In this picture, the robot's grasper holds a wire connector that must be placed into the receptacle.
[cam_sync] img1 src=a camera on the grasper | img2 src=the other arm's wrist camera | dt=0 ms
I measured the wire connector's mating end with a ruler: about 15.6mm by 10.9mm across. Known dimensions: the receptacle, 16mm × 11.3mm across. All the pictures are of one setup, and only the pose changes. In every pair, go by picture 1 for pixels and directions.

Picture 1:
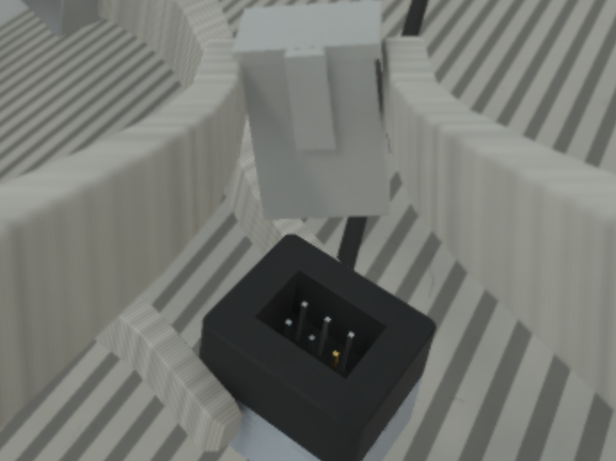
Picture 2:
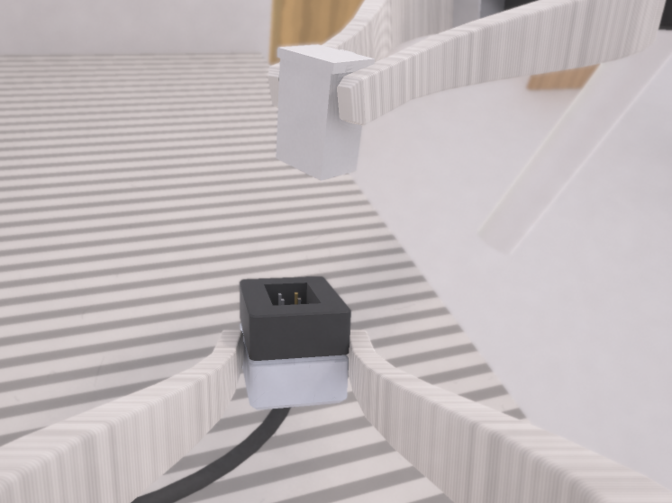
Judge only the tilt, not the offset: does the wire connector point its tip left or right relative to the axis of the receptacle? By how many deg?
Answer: 14.3° right

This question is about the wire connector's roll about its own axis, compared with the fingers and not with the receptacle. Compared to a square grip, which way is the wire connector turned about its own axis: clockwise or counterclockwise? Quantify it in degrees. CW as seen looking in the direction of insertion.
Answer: 4.1° clockwise
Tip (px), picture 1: (329, 192)
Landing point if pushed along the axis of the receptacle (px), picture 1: (301, 345)
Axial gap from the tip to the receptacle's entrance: 31 mm

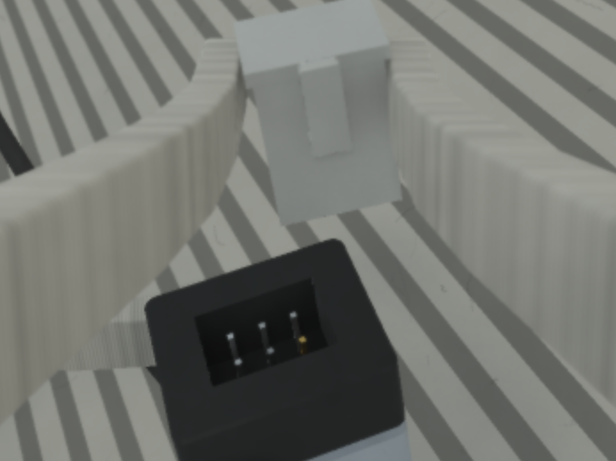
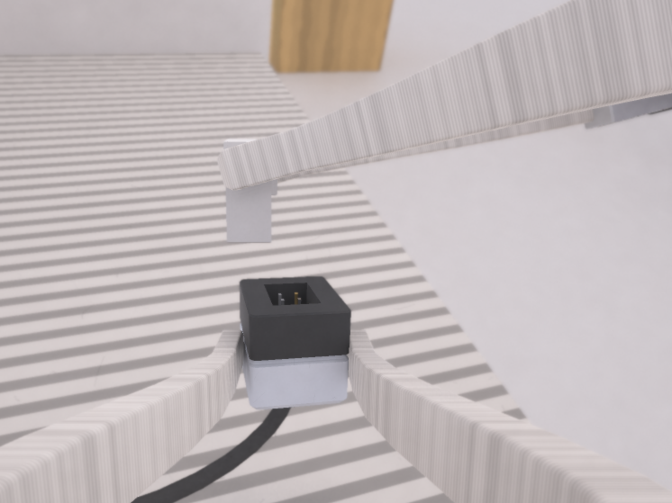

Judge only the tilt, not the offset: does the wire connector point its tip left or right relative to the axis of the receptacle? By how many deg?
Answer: 0.0°

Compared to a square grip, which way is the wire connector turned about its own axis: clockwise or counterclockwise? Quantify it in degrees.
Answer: 9.7° counterclockwise
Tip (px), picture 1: (334, 185)
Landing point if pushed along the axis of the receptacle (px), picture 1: (344, 249)
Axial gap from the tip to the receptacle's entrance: 11 mm

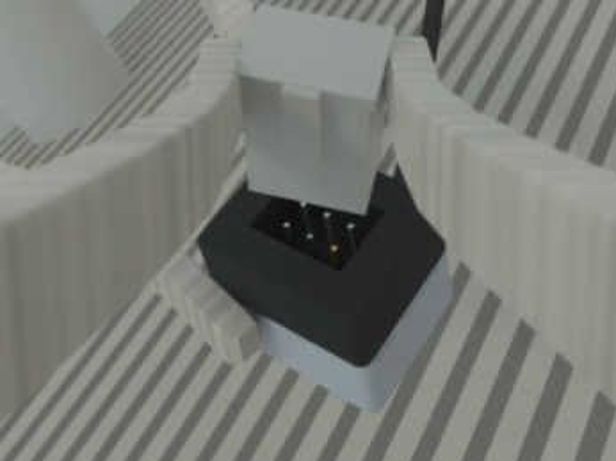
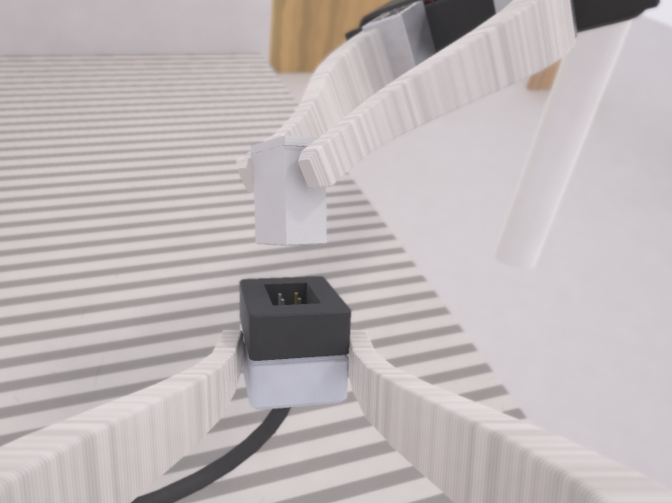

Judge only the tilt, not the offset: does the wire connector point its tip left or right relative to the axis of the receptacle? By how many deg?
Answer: 7.6° left

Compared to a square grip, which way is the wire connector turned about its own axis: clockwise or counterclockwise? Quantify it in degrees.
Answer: 14.5° clockwise
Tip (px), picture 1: (316, 169)
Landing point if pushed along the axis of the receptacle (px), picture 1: (330, 225)
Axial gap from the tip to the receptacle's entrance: 12 mm
